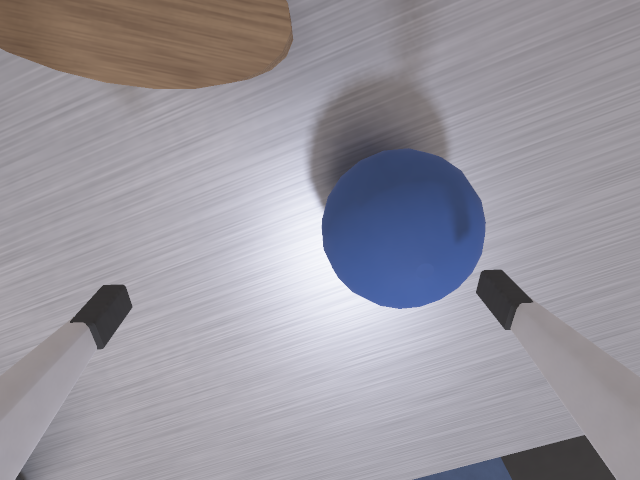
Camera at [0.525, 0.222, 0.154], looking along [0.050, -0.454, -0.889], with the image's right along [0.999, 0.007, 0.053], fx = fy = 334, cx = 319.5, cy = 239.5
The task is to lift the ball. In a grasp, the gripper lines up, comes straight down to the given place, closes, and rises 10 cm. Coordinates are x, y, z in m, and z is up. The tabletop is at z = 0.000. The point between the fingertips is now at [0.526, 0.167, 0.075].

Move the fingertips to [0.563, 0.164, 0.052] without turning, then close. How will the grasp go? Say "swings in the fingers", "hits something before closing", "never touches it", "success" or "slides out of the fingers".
slides out of the fingers
